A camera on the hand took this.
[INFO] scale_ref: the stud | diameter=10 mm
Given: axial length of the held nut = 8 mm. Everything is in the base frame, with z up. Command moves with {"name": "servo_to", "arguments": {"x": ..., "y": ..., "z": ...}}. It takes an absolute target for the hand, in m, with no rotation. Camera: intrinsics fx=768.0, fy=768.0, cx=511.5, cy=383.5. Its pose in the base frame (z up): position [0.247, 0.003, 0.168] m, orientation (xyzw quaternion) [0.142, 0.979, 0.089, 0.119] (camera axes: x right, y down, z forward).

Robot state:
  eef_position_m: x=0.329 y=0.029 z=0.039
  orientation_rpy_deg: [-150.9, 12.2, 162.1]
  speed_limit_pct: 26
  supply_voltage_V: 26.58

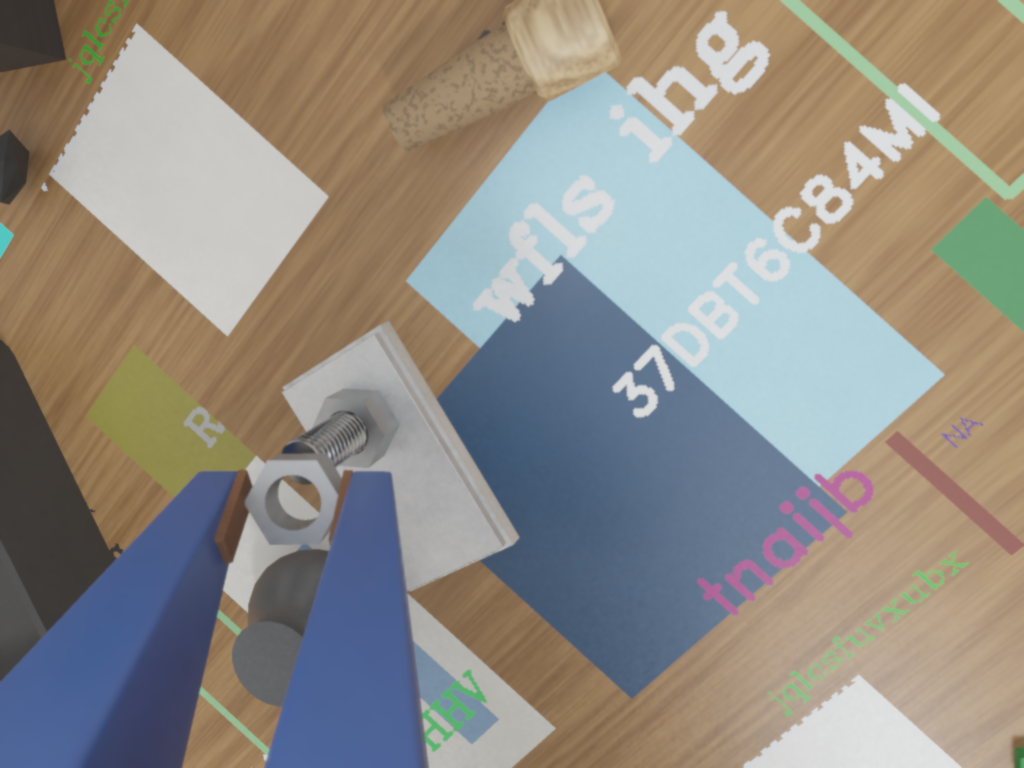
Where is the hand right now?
x=0.329 y=0.029 z=0.039

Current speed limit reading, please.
26%

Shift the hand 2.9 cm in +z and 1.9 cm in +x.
{"name": "servo_to", "arguments": {"x": 0.348, "y": 0.029, "z": 0.068}}

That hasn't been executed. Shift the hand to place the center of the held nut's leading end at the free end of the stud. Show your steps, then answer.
Now at x=0.329 y=0.029 z=0.039
Move by x=0.000 y=-0.006 z=-0.003
x: 0.329 + 0.000 = 0.329
y: 0.029 - 0.006 = 0.023
z: 0.039 - 0.003 = 0.036
So: {"name": "servo_to", "arguments": {"x": 0.329, "y": 0.023, "z": 0.036}}
